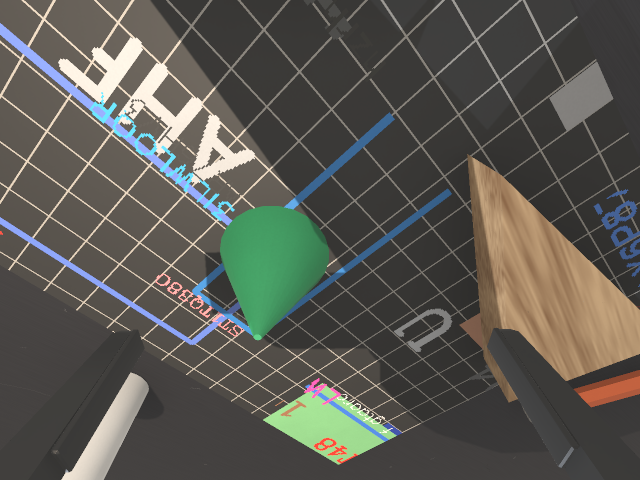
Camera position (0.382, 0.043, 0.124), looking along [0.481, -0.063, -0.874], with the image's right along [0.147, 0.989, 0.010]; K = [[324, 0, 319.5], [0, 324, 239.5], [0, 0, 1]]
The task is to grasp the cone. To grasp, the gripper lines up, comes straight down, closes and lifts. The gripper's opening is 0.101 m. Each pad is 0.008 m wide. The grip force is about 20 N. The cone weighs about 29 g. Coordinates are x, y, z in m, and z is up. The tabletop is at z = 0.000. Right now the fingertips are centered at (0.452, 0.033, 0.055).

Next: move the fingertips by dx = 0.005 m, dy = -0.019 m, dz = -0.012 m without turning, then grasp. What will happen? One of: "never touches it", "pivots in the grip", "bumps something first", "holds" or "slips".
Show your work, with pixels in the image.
Open fingertips: (111, 327) and (414, 326)
Their height above the table: 0.043 m
Way in: clear.
The fingers overlap it by 0.006 m from their tips.
Width at the pads: 0.007 m
Once gripped, the pads press on it about 25° from head-on.
Weight: about 29 g
Center of mass: (271, 272), 0.000 m horizontally from the middle of where it's gripped
The pads can hold that.
Answer: holds

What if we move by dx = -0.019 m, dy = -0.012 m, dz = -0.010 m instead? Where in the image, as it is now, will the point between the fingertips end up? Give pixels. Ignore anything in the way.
(266, 268)

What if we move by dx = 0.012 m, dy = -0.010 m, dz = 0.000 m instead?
(290, 368)
